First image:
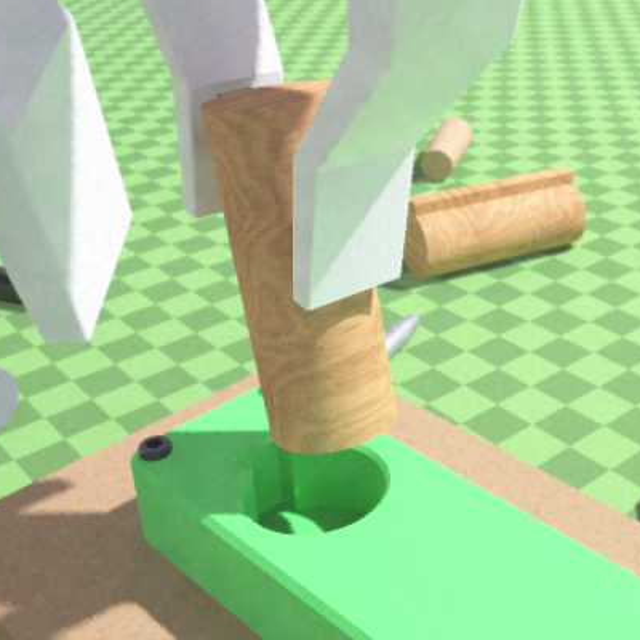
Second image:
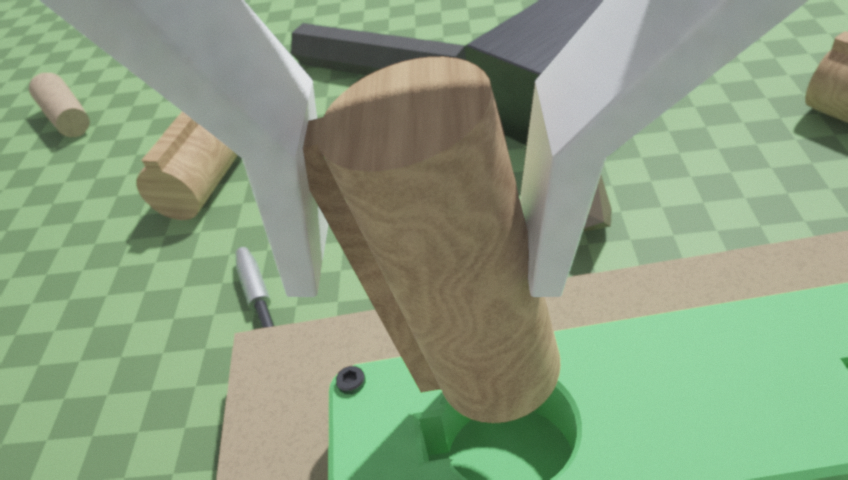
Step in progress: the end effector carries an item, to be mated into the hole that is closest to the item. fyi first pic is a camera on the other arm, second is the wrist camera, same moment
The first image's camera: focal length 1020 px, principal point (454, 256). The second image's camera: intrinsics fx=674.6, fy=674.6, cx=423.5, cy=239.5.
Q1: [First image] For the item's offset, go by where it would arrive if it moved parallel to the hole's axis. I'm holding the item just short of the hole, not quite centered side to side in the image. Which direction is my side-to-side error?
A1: Rightward.
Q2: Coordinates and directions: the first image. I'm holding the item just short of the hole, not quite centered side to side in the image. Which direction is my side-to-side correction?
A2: Leftward.
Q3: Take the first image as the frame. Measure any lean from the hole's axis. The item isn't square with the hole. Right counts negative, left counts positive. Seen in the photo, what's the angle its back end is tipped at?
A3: 5°
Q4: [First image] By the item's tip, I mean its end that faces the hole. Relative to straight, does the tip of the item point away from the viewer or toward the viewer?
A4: toward
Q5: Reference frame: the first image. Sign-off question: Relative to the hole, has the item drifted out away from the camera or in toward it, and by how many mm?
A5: Out away from the camera, 3.7 mm
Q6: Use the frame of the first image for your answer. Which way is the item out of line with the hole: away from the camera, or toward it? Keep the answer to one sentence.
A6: It is out of line away from the camera.
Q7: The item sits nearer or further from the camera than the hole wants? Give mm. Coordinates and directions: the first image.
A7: Further, 3.7 mm.
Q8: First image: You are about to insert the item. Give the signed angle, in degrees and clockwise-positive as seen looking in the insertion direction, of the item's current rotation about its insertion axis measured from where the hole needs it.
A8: +6°
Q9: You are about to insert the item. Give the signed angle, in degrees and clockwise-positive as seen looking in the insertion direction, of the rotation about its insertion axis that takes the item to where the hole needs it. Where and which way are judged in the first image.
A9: -6°
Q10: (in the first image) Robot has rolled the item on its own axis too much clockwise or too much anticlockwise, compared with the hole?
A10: clockwise
